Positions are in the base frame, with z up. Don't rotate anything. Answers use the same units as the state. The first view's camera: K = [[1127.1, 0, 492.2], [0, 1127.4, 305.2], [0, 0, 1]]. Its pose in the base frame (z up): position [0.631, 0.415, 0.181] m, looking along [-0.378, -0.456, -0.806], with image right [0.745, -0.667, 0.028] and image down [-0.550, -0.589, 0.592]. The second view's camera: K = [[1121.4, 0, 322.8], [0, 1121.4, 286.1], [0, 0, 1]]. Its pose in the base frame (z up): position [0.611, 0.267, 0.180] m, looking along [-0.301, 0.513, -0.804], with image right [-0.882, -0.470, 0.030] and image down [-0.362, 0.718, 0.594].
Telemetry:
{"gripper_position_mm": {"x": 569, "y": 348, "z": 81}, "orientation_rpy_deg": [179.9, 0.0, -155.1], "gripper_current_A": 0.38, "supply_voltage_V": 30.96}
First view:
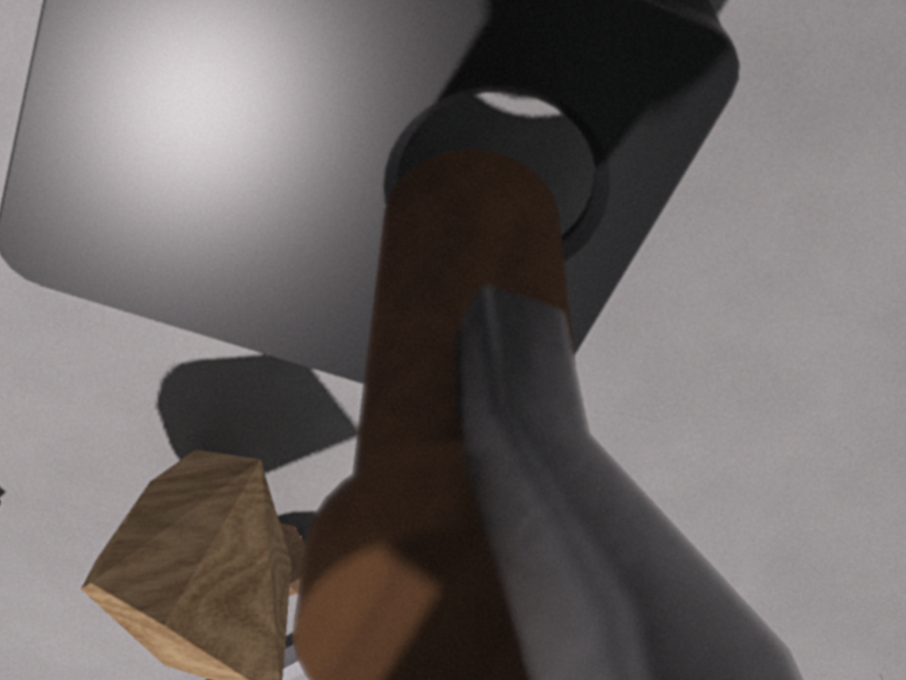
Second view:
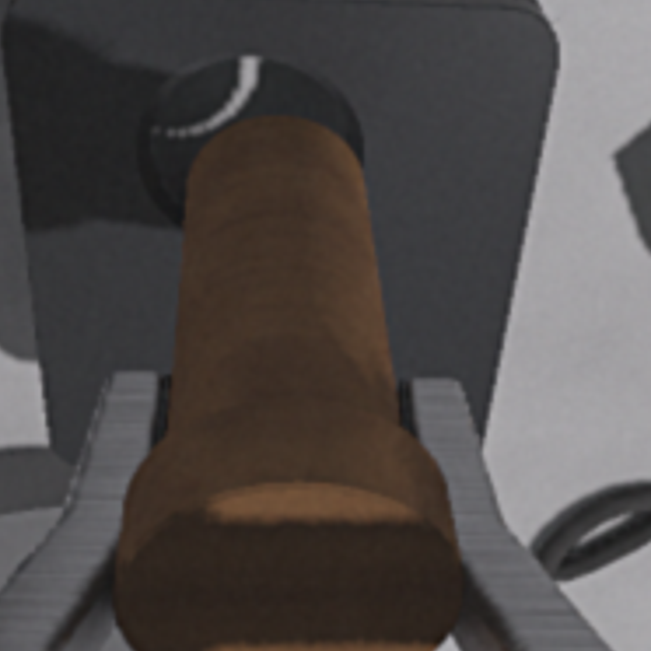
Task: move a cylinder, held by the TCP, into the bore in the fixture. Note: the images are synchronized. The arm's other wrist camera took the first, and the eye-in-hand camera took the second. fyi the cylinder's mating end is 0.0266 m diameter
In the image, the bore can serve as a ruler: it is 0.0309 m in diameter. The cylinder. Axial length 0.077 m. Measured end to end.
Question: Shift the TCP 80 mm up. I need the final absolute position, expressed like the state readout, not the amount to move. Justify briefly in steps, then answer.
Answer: Now at {"x": 569, "y": 348, "z": 81}
Move by {"x": 0, "y": 0, "z": 80}
x: 569 + 0 = 569
y: 348 + 0 = 348
z: 81 + 80 = 161
Answer: {"x": 569, "y": 348, "z": 161}
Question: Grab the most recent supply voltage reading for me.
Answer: 30.96 V
